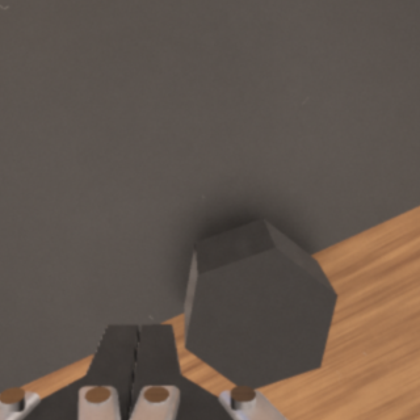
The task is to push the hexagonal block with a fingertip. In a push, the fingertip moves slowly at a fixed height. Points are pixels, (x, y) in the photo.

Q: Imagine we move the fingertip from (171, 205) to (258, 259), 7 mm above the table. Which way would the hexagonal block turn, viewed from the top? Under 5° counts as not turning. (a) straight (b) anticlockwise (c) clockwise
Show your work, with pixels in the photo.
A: In the photo, it goes mostly right.
The center of mass is at (254, 302). Projected to the push's height, it's at (251, 290).
The push's line passes above the center of mass.
Pushing right, above the center of mass, turns it clockwise.
Answer: c
